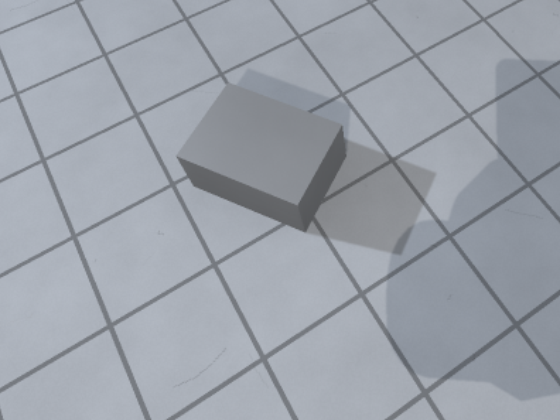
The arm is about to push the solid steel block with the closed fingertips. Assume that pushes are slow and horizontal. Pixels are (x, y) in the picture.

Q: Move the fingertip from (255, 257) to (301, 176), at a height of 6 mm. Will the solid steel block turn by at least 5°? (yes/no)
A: yes
